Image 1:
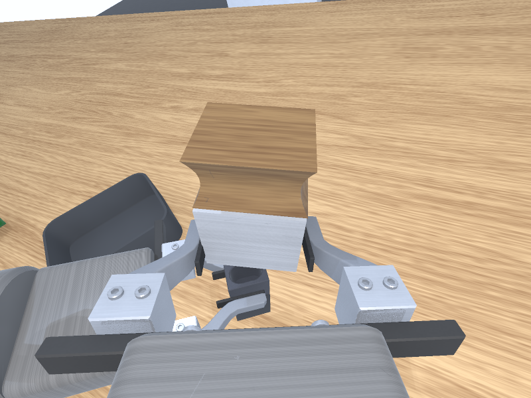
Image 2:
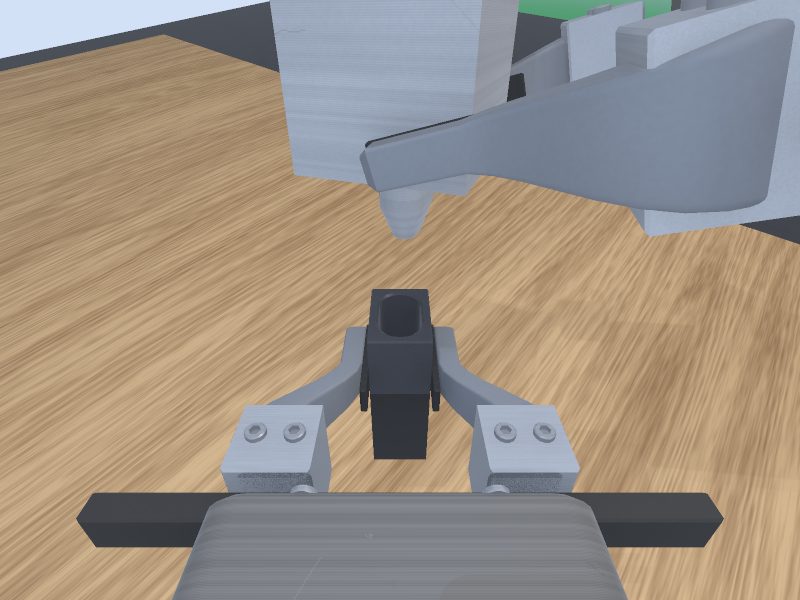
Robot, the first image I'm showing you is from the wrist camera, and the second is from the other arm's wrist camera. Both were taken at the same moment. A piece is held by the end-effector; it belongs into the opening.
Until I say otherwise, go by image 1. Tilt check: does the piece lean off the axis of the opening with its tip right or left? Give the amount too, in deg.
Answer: 3° left
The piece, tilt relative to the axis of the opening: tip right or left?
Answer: Left
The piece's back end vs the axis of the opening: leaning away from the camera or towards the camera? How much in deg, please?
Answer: 0°
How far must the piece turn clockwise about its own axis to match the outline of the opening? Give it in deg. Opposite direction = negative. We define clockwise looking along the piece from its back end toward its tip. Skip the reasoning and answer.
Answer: -21
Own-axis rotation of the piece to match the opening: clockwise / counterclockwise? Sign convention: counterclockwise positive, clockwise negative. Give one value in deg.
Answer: 21
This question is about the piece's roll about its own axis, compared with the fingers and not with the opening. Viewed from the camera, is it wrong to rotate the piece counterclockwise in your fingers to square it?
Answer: No
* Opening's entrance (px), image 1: (245, 272)
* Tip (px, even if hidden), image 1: (256, 252)
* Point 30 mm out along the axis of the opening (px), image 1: (241, 244)
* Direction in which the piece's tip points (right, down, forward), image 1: [-0.02, 0.67, 0.74]
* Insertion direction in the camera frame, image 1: [0.03, 0.66, 0.75]
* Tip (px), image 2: (407, 231)
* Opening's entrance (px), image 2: (400, 313)
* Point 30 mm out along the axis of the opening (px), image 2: (400, 213)
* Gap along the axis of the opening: 21.6 mm
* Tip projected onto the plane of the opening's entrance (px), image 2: (406, 297)
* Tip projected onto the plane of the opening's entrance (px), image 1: (258, 271)
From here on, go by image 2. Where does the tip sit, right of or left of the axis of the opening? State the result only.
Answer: Right
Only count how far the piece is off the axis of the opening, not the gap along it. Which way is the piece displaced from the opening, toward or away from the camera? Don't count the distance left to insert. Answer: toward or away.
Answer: away
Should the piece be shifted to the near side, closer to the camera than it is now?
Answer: Yes
